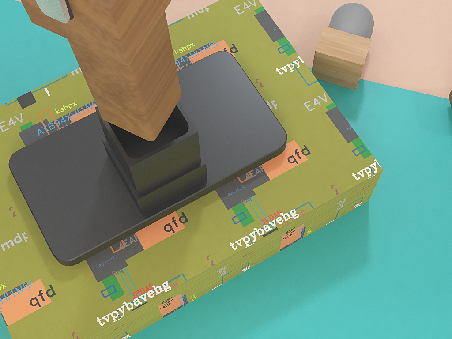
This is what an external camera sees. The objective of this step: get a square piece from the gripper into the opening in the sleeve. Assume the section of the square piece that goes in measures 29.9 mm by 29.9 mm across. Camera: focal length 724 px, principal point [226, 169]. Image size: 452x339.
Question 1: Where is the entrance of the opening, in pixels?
[145, 119]
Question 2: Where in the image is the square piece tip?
[142, 106]
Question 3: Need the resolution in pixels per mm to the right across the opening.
2.0
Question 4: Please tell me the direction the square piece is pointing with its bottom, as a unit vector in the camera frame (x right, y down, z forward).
[0.04, 0.38, 0.93]
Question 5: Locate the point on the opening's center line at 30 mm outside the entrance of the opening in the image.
[138, 89]
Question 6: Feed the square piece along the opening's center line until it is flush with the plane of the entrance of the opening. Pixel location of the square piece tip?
[144, 117]
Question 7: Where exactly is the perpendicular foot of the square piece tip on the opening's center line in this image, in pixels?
[143, 108]
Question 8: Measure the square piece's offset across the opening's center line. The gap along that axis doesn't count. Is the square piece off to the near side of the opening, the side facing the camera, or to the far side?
far
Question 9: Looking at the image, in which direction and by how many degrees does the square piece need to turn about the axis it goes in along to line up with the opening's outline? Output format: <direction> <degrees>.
clockwise 32
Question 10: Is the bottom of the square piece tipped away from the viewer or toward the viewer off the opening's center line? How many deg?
1 degree away
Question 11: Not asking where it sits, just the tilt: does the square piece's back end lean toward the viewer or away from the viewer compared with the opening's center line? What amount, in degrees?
1 degree toward
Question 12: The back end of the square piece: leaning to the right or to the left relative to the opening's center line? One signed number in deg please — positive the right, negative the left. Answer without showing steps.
-2
